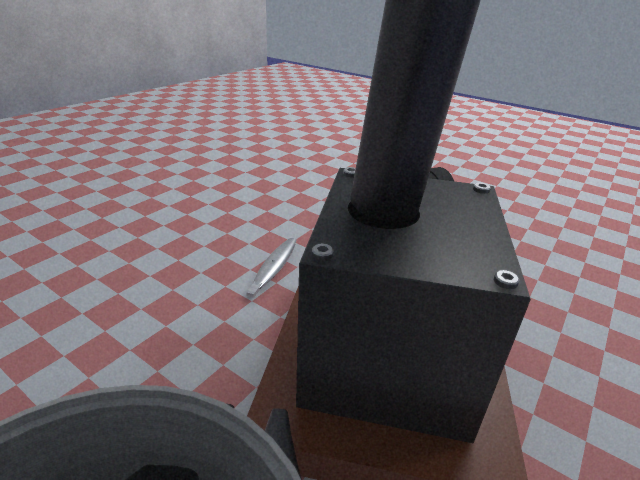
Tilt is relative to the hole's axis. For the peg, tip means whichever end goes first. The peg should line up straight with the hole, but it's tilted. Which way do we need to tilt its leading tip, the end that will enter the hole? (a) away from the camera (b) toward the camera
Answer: b
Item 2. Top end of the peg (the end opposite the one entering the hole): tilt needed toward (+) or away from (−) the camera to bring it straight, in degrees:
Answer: -3°
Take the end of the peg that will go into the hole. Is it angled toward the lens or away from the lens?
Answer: Away from the lens
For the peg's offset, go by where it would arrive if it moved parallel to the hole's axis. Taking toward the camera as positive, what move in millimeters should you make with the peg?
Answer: 2.3 mm
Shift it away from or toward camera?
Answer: Toward
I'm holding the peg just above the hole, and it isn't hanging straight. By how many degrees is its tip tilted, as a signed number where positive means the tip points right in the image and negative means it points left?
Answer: -5°
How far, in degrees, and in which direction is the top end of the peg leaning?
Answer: 5° to the right
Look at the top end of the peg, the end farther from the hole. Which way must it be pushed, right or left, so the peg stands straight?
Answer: Left
